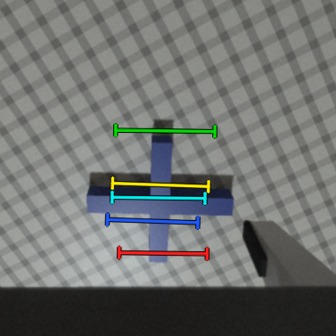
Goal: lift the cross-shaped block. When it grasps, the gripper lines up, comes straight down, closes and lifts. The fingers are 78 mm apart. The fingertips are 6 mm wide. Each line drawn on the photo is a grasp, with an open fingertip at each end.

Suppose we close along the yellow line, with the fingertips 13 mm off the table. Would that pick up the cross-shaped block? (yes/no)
yes
